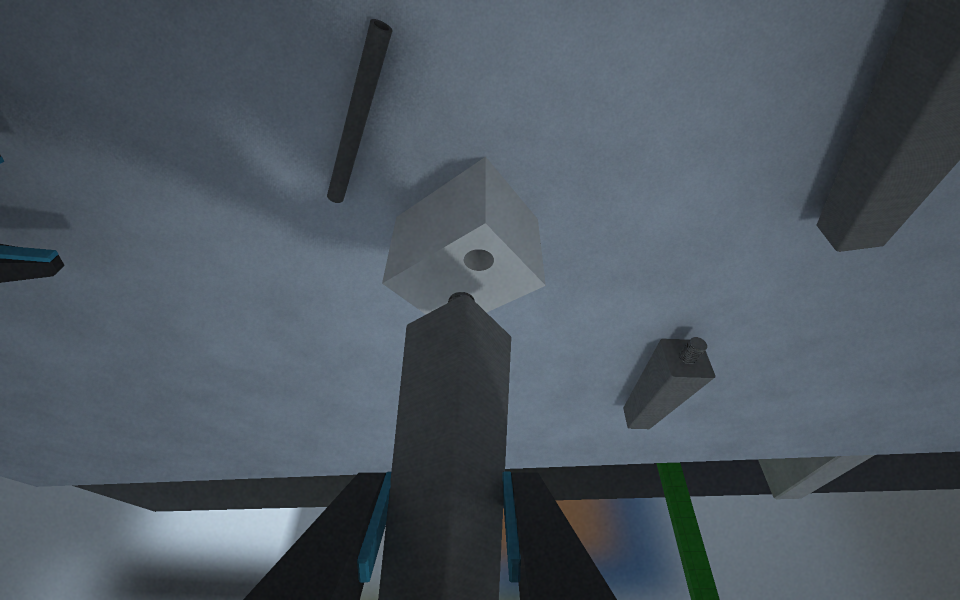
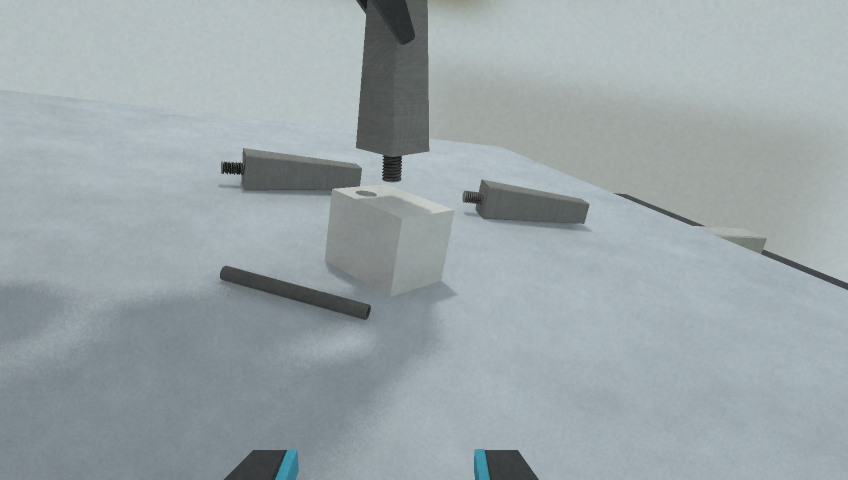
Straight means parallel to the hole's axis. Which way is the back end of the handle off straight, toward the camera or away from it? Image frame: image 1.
Toward the camera, by 6°.
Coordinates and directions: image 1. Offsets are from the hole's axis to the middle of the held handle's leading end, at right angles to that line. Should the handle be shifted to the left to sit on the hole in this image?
No
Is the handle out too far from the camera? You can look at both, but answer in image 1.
Yes
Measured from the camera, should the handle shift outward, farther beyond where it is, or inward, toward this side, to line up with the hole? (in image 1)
Inward
